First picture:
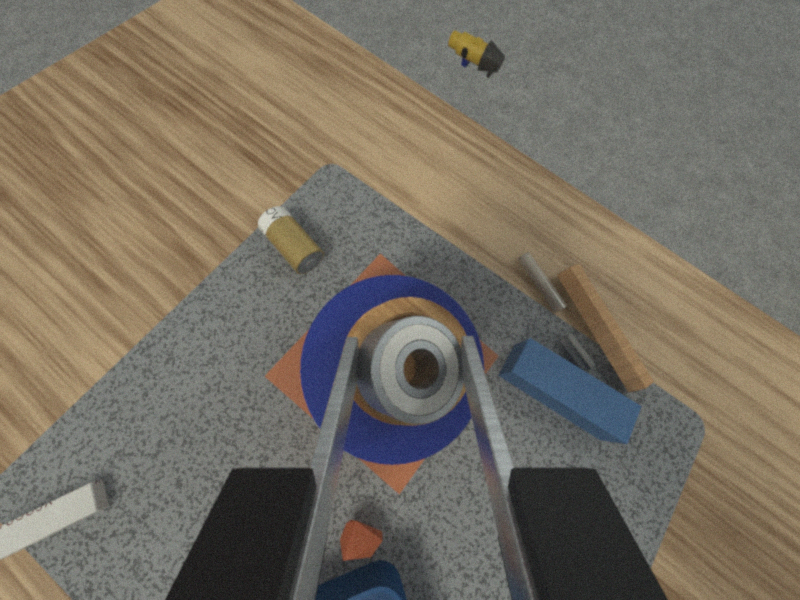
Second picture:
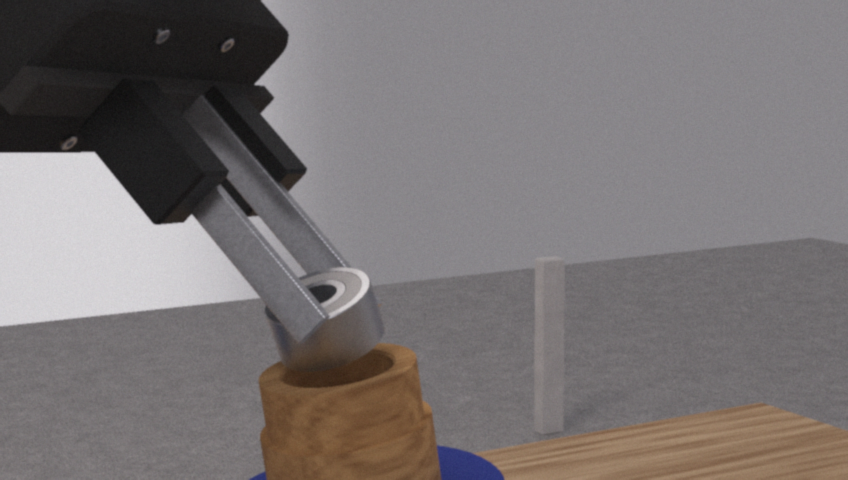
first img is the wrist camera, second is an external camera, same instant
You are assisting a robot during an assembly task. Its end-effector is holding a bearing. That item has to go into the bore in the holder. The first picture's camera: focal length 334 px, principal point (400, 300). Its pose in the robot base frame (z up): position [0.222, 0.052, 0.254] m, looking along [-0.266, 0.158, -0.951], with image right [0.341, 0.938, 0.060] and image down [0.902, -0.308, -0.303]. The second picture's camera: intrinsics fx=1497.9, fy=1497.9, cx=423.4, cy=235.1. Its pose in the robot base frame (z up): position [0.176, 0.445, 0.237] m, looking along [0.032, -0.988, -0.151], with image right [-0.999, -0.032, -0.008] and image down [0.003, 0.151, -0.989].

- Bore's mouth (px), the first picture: (412, 358)
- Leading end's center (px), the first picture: (399, 367)
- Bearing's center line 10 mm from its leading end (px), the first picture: (414, 368)
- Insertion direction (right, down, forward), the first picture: [-0.17, 0.21, 0.96]
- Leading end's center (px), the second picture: (332, 341)
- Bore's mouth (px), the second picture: (337, 367)
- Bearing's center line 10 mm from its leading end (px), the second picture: (321, 308)
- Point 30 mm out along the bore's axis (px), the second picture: (320, 256)
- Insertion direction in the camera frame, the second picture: [0.13, 0.97, 0.22]
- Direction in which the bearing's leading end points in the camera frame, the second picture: [0.25, 0.87, 0.42]
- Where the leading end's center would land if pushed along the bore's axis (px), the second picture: (335, 361)
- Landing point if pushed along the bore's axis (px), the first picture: (396, 367)

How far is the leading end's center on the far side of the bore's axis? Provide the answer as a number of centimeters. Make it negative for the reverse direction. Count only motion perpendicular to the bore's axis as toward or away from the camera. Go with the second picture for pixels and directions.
0.6

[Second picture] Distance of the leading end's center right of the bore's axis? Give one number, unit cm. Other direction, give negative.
0.0

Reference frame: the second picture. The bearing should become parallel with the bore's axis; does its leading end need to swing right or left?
Left

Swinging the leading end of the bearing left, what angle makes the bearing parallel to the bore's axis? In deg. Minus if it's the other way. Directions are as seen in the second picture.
9

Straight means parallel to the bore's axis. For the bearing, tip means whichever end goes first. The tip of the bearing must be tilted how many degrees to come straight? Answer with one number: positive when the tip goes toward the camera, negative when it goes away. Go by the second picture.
+12°

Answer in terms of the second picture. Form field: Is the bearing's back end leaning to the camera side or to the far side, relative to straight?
The back end leans 12° to the camera side.

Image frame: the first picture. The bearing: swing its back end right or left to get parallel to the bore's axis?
Left

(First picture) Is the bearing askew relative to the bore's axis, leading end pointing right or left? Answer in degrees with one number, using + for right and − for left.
-15
